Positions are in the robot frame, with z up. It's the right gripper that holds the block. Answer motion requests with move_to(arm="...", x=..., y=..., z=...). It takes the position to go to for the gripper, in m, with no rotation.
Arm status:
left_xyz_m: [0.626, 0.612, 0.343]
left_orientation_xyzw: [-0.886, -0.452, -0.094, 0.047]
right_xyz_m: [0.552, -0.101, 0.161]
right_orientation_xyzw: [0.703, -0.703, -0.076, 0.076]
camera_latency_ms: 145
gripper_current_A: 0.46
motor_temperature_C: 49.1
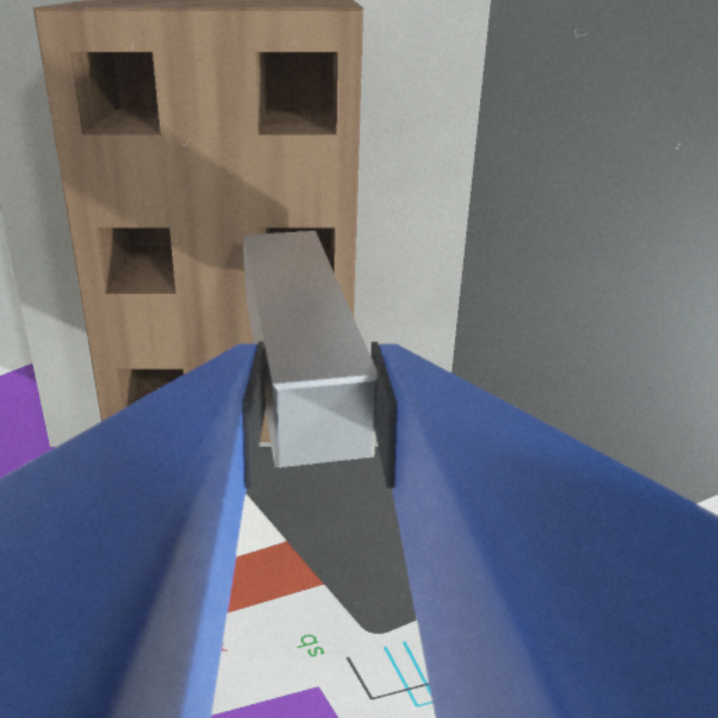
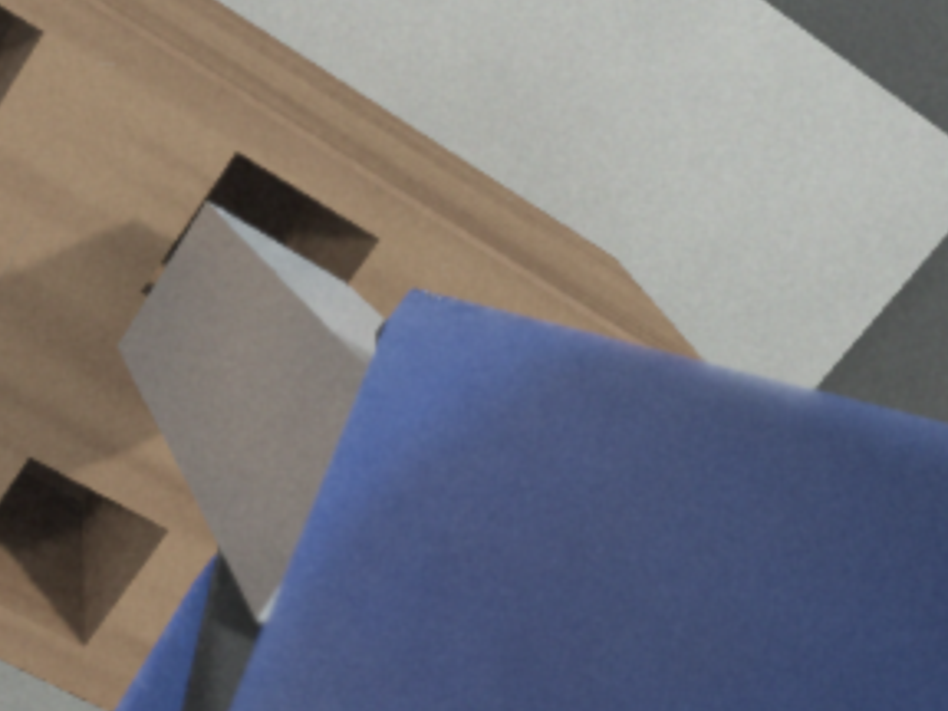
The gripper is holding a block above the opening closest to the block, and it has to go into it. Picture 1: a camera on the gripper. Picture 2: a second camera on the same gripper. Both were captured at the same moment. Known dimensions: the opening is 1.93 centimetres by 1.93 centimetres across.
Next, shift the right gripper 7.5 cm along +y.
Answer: move_to(arm="right", x=0.552, y=-0.026, z=0.161)
